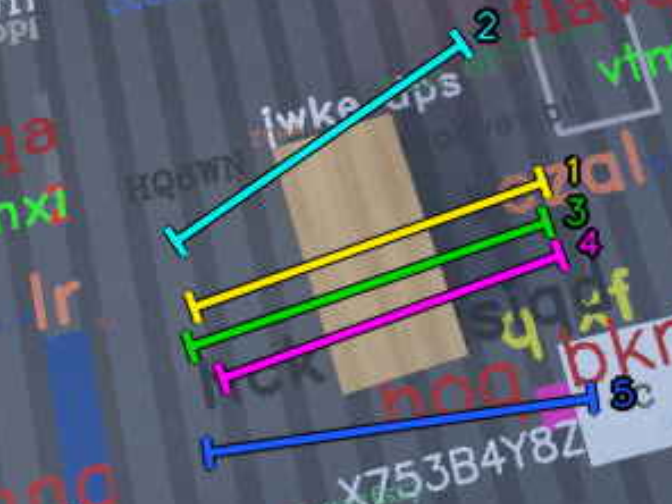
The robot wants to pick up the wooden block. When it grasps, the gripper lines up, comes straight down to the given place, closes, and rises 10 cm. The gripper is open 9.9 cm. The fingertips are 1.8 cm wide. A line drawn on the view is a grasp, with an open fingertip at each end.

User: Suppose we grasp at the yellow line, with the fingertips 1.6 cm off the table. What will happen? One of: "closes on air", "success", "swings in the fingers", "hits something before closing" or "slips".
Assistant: success
